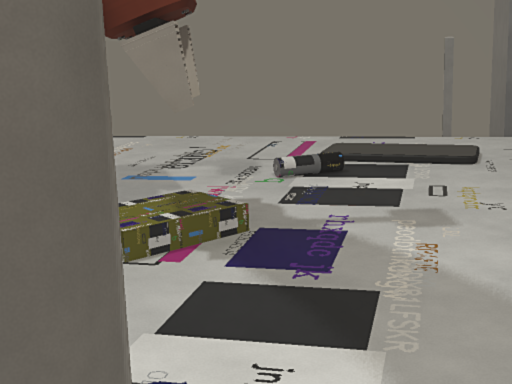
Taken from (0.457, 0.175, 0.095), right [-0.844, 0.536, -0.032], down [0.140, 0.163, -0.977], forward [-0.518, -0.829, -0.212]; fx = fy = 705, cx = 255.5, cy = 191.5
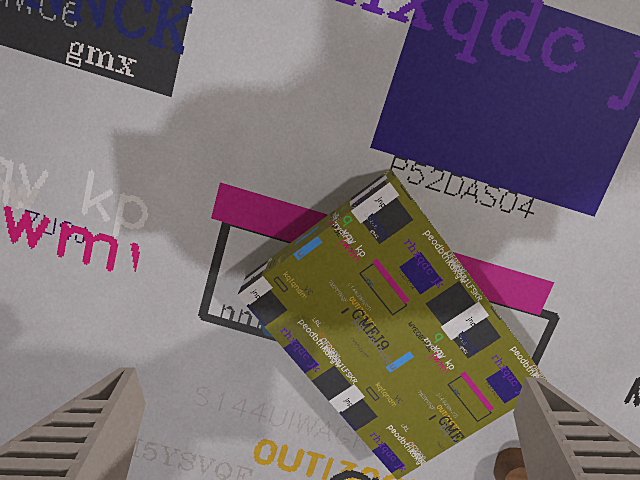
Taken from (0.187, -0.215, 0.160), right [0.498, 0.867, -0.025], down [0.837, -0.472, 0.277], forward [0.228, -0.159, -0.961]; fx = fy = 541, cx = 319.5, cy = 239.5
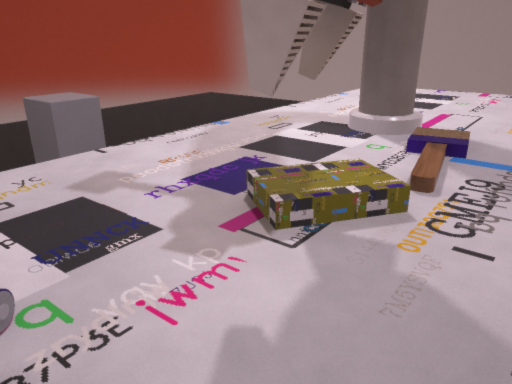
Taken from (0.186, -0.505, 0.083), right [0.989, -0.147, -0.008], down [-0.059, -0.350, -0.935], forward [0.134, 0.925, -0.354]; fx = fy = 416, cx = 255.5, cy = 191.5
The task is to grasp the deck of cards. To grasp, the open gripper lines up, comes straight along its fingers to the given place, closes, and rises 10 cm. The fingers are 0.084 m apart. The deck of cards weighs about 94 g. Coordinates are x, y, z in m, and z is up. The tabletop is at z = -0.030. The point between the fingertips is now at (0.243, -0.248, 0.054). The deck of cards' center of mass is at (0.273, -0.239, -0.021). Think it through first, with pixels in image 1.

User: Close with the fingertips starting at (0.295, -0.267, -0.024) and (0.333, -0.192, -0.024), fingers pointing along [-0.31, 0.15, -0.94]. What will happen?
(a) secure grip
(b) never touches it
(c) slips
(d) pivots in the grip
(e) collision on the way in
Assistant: Open fingertips: (112, 223) and (98, 261)
Their height above the table: 0.006 m
Way in: a finger hits the deck of cards at (108, 206).
Answer: e
